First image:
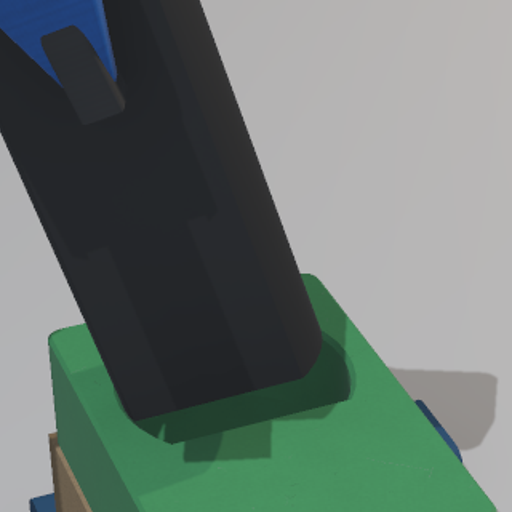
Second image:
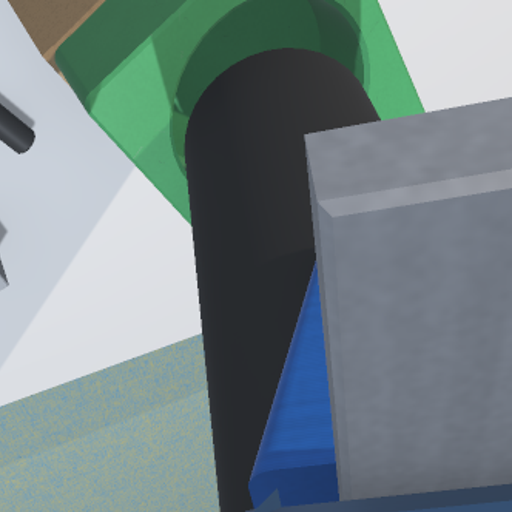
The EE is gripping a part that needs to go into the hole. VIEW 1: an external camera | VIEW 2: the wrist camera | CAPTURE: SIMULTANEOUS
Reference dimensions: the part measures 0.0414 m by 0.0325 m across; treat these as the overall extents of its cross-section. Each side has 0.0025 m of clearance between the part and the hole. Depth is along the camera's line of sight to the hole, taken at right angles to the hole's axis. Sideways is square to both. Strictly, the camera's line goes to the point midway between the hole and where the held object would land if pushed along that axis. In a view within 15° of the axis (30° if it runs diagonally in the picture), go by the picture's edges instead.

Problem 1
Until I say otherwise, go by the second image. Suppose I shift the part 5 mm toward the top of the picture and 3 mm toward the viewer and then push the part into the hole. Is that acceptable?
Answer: No. Swing the part's tail end 13° toward the top of the picture and 12° away from the viewer, pivoting on its leading end. Turn it 23° anticlockwise, as seen from its tail end. Then make that move, and slide it straight in.
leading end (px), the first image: [221, 365]
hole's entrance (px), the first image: [234, 378]
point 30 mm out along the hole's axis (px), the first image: [231, 250]
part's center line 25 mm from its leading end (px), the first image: [178, 259]
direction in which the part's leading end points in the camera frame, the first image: [0.31, 0.80, 0.52]
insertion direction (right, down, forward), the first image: [0.00, 0.81, 0.59]
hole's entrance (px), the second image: [273, 110]
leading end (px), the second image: [278, 145]
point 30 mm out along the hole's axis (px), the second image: [341, 172]
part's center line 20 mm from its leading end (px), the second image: [293, 194]
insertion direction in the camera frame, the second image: [-0.36, -0.65, 0.67]
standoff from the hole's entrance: 6 mm
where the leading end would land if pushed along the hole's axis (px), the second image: [266, 133]
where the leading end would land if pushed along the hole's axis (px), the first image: [222, 392]
